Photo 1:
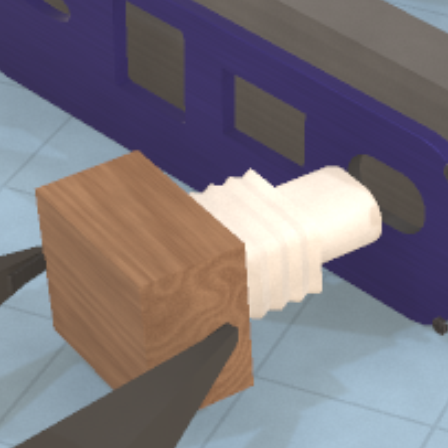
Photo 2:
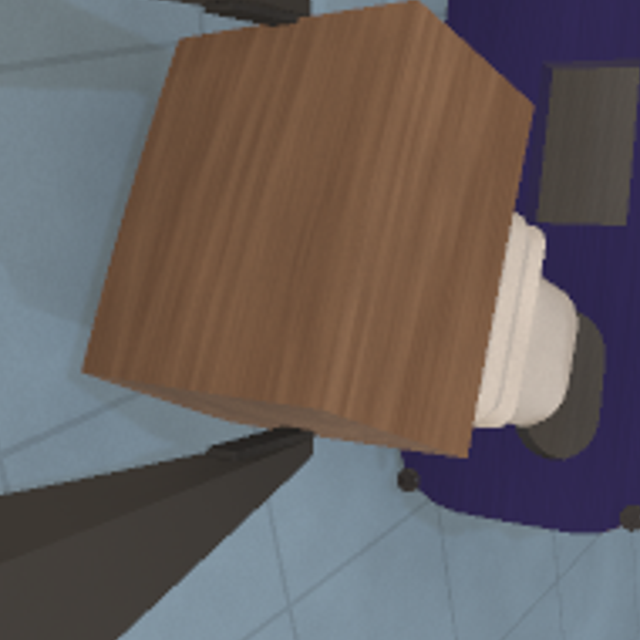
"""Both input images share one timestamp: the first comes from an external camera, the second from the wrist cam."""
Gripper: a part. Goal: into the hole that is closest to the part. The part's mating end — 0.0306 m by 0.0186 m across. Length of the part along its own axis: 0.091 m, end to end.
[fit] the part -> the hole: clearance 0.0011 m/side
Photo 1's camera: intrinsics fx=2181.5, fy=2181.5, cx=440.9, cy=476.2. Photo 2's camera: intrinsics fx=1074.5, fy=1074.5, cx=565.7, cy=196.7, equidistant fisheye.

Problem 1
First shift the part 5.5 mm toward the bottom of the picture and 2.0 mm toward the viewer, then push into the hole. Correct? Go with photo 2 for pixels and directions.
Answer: No. Tilt the part's rear end 10.9° toward the bottom of the picture and 3.0° toward the viewer, pivoting on its tip. Then make that move, and push it straight in.
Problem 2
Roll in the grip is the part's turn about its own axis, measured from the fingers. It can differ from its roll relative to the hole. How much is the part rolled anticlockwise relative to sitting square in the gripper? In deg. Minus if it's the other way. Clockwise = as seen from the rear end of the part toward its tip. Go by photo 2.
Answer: +1.1
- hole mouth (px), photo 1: (385, 194)
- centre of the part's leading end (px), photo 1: (354, 202)
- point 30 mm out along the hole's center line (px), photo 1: (316, 232)
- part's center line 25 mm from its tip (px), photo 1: (286, 230)
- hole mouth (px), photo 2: (558, 384)
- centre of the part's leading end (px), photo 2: (535, 356)
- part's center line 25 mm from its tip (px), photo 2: (473, 323)
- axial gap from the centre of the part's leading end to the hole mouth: 8.0 mm
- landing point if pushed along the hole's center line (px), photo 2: (552, 358)
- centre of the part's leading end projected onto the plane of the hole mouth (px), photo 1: (372, 192)
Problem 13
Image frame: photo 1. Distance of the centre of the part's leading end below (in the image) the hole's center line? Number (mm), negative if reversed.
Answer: -2.4
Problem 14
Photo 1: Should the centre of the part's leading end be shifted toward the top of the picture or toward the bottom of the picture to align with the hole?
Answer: down
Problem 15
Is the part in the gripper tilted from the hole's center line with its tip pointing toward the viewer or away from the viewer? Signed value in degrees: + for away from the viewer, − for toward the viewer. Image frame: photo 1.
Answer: -9.9
